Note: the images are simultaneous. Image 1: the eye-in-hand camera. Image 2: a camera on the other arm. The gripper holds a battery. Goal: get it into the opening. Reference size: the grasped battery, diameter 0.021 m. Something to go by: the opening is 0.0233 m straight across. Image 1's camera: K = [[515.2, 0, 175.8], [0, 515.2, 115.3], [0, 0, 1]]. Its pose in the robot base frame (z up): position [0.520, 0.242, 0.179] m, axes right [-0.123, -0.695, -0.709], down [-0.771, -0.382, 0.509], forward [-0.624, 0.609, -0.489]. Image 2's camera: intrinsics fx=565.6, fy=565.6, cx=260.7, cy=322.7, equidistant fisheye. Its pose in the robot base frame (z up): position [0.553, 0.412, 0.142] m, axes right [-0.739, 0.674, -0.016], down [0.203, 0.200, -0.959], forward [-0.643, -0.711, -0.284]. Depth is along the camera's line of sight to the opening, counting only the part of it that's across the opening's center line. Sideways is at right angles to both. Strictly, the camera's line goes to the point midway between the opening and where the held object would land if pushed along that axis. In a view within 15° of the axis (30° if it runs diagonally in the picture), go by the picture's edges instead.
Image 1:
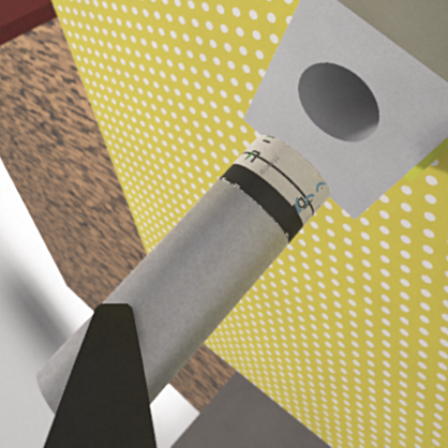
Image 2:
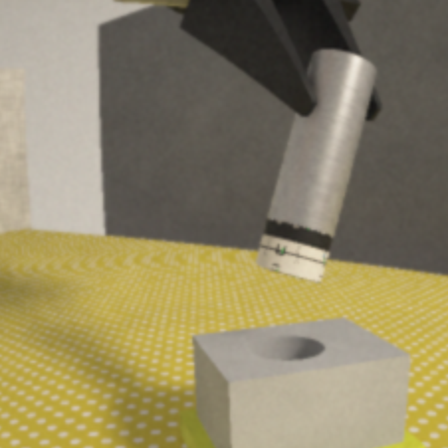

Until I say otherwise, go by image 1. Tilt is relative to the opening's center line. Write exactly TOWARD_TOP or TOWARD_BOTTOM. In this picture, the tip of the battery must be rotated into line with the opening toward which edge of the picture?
TOWARD_BOTTOM
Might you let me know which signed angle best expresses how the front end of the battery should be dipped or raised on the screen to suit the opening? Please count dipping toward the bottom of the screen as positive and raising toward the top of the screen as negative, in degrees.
+5°
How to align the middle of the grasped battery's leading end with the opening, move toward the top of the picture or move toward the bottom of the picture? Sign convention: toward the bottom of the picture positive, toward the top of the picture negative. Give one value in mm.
-4.1
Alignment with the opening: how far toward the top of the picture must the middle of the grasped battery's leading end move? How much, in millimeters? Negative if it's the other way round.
4.1
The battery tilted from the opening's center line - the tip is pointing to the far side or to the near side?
near side
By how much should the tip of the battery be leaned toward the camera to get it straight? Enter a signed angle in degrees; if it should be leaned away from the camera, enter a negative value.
-17°
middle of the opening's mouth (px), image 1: (336, 103)
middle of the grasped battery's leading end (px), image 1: (293, 166)
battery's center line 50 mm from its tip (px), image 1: (141, 334)
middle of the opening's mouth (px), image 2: (287, 347)
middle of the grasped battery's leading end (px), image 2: (287, 274)
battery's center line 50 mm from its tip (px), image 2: (329, 120)
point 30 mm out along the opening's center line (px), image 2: (287, 251)
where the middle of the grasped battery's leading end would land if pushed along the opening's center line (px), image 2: (288, 343)
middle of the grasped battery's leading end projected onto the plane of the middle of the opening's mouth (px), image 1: (345, 117)
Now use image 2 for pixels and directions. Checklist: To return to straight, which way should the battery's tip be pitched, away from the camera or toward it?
The tip should be pitched 10° away from the camera.
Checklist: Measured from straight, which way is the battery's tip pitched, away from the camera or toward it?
The tip is pitched 10° toward the camera.
